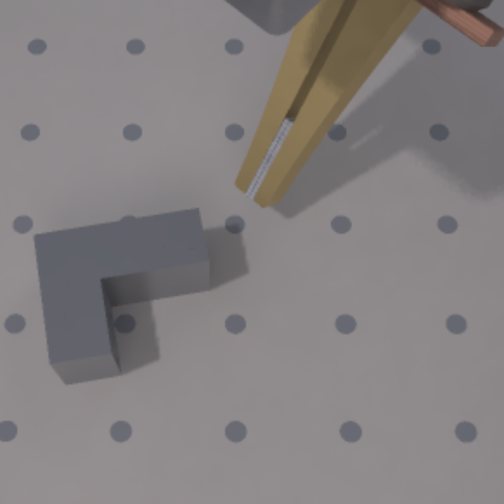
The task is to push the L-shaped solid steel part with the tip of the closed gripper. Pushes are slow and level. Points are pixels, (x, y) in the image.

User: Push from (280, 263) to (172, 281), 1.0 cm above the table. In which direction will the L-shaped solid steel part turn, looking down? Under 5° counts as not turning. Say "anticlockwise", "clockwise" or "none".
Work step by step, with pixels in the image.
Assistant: In the image, it goes mostly left.
The center of mass is at (111, 285). Projected to the push's height, it's at (113, 290).
The push's line passes through the center of mass.
Pushing left, through the center of mass, slides it with almost no turn.
Answer: none
